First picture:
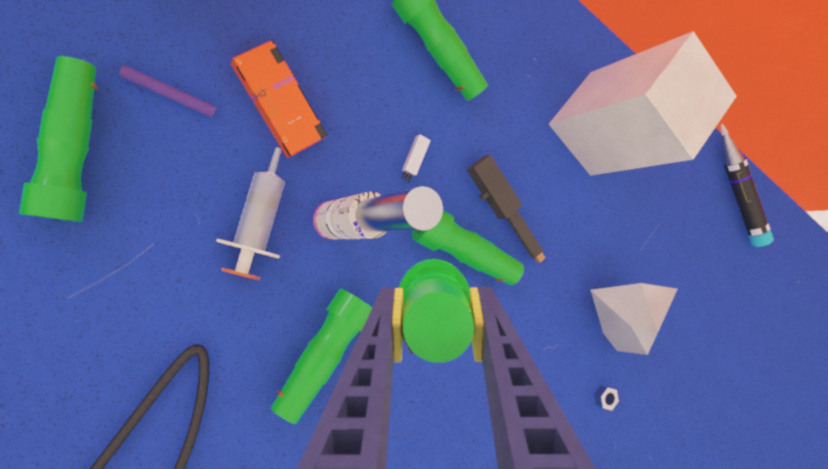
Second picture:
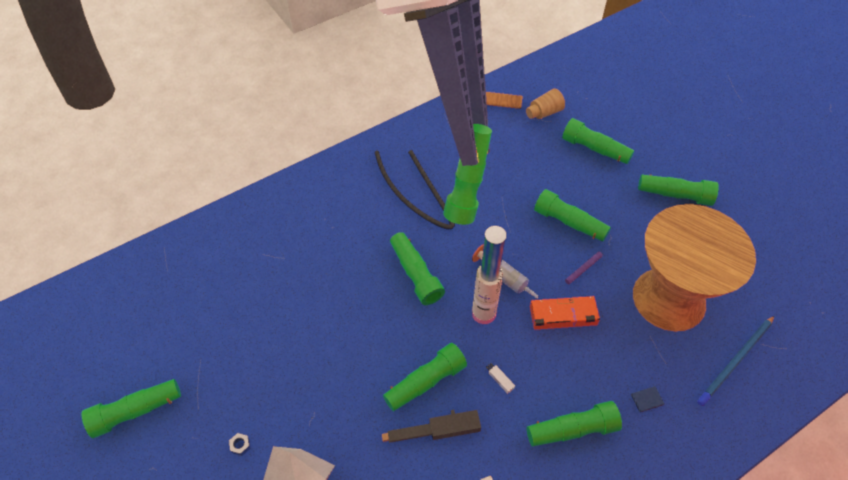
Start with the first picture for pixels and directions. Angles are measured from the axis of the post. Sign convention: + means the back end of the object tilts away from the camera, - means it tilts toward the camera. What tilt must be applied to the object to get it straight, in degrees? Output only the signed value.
+25
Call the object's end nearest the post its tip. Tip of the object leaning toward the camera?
No
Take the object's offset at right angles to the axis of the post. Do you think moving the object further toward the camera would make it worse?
No
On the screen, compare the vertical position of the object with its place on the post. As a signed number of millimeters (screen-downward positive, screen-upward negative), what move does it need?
-33.7 mm
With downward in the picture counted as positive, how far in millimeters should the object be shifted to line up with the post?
-33.7 mm
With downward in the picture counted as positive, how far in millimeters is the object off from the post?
+33.7 mm
